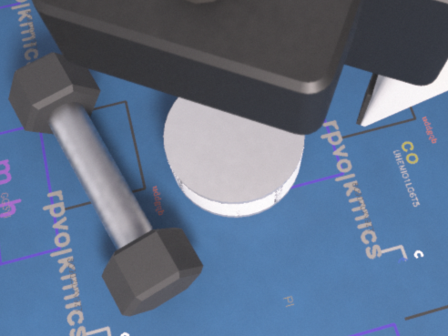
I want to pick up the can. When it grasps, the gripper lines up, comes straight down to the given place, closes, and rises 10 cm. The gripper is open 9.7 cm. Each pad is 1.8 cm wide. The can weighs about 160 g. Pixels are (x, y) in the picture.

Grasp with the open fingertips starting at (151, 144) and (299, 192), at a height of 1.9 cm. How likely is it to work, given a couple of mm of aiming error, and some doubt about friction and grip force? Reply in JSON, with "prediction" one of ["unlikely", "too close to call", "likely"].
{"prediction": "likely"}
